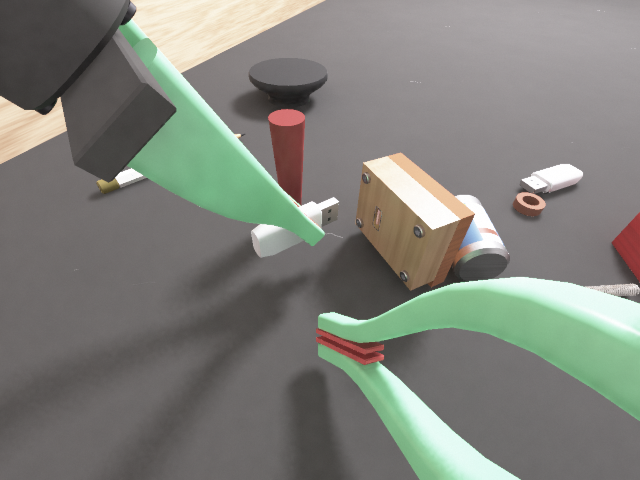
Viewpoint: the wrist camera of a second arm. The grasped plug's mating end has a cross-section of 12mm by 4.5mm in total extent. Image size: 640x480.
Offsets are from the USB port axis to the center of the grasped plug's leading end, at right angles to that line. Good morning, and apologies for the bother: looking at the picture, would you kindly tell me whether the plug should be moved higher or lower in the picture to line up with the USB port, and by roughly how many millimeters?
Lower, by 11.4 mm

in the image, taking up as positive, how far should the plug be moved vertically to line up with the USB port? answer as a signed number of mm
-11.4 mm

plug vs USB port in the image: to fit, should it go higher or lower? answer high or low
low

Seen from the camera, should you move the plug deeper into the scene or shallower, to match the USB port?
Shallower

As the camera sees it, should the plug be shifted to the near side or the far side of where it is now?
the near side

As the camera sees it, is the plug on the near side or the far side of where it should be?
the far side

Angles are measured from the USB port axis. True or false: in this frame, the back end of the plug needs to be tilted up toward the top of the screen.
True

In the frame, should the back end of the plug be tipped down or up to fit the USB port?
up

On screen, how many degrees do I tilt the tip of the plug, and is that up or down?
6.4°, down

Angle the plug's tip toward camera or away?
toward

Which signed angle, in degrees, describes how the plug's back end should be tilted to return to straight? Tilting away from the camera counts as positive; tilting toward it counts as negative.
+6.8°

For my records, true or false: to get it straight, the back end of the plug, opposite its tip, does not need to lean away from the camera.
False
